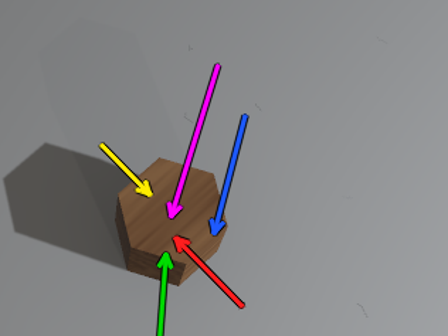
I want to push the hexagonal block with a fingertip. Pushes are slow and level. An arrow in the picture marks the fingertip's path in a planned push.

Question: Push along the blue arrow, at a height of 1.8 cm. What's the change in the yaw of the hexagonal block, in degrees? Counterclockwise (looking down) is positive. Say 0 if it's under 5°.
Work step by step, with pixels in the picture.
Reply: The push goes from [245, 116] to [214, 232].
In the picture, it goes mostly down.
The center of mass is at [169, 223].
The push's line passes right of the center of mass.
Pushing down, right of the center of mass, turns it clockwise.
Answer: -30
